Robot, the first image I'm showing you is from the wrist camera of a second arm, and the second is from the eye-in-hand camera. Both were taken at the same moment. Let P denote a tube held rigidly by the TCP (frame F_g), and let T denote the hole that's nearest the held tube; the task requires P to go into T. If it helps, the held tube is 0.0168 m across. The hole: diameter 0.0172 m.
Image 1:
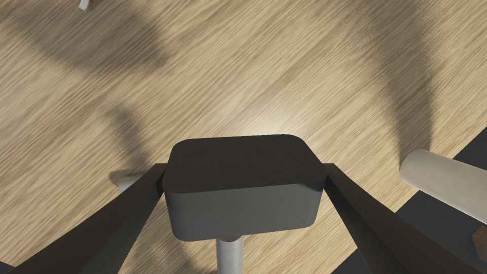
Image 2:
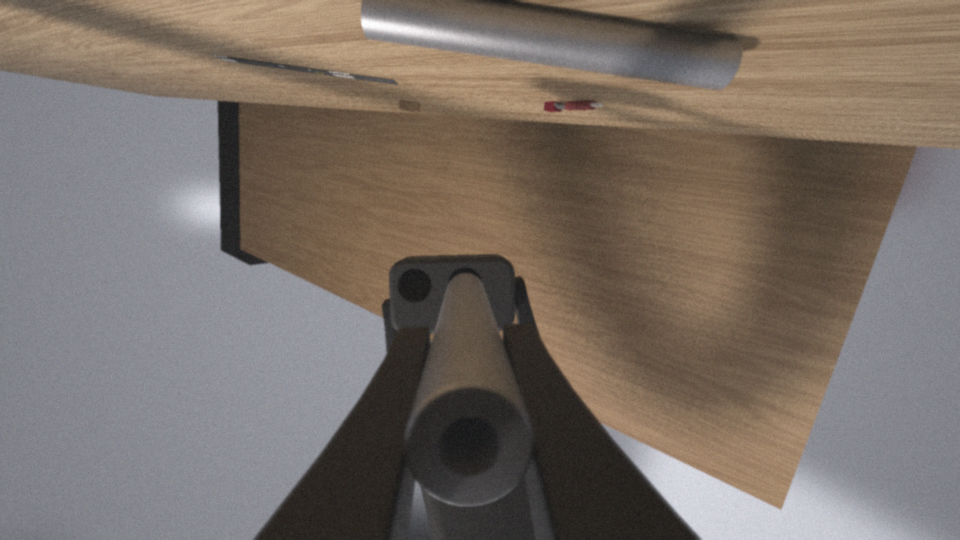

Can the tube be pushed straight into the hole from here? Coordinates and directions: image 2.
Yes. It's lined up and straight, so guide it straight in.
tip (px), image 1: (229, 228)
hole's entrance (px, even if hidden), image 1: (229, 195)
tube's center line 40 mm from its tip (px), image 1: (230, 269)
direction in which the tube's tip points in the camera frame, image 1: [0.02, -0.89, -0.45]
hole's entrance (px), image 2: (465, 284)
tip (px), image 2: (465, 291)
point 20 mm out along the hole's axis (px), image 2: (465, 290)
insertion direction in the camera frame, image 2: [-0.05, -0.07, 1.00]
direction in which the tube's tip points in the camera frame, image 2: [-0.05, -0.07, 1.00]
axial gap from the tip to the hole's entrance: 25 mm
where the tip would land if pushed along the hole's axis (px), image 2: (465, 284)
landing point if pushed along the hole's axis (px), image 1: (228, 195)
